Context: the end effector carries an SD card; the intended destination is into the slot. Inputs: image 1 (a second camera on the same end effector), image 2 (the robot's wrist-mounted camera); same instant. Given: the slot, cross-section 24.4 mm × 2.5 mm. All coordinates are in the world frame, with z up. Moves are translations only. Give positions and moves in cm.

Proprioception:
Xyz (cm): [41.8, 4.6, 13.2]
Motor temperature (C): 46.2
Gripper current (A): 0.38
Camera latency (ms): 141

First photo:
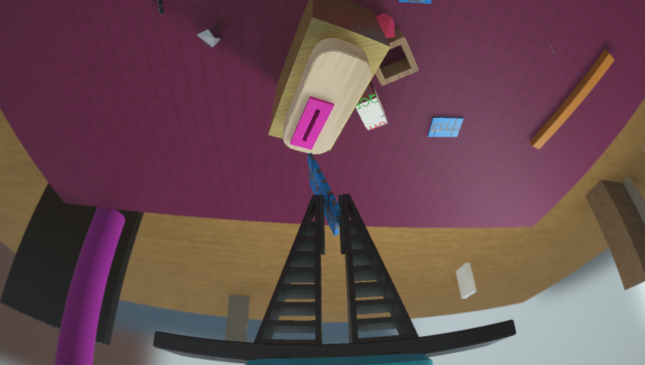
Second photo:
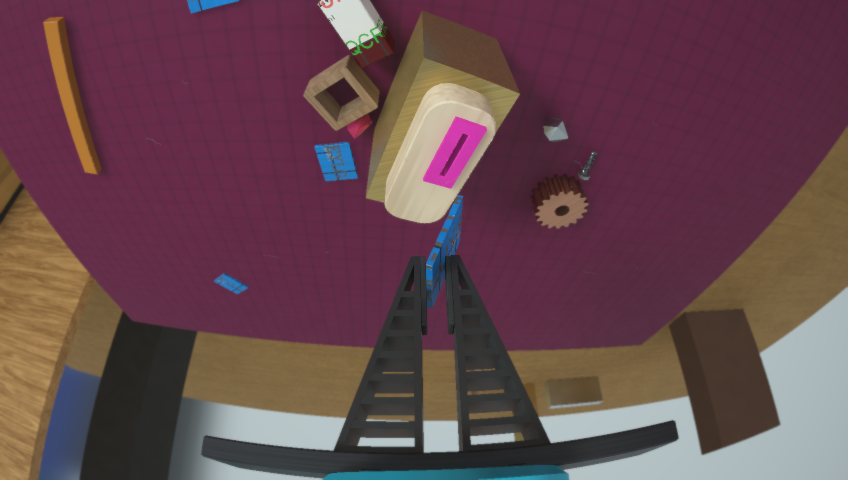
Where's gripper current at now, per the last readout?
0.38 A

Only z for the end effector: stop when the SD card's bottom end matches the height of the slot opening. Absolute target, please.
[41.8, 4.6, 9.8]
